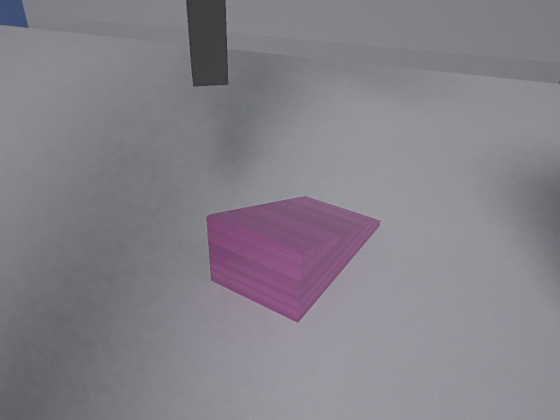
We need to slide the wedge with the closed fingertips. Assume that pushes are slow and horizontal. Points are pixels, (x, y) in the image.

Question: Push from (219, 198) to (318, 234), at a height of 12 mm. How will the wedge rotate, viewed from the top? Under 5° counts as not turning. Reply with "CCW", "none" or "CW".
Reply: CW
